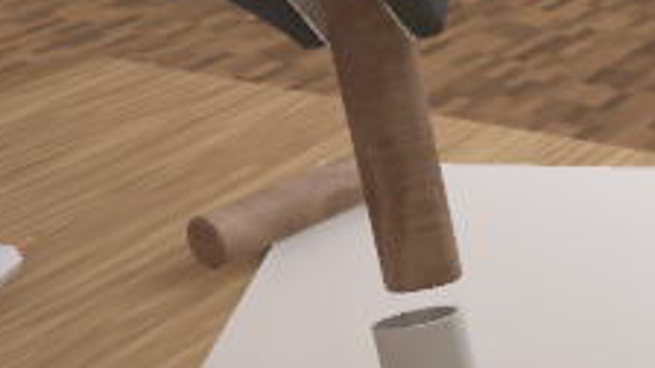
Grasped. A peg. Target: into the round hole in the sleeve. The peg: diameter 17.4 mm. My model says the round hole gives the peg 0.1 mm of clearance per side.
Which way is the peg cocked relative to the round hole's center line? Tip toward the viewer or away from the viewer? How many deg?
toward, 2 degrees
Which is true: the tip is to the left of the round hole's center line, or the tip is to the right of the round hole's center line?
right
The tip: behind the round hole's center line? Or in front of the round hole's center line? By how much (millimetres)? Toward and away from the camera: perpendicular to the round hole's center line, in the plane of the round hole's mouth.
Can't tell exactly from this view: probably between 3 mm in front and 12 mm behind. A closer look or another angle would help.
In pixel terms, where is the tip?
(425, 285)
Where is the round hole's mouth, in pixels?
(417, 317)
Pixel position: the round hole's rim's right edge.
(457, 309)
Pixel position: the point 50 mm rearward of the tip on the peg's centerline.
(373, 47)
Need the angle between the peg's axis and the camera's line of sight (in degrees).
83 degrees
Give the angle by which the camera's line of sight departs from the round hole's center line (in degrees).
80 degrees
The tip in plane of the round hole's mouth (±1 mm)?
no
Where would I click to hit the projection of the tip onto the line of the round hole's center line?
(411, 293)
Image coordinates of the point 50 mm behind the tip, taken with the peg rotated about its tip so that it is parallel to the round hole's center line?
(370, 47)
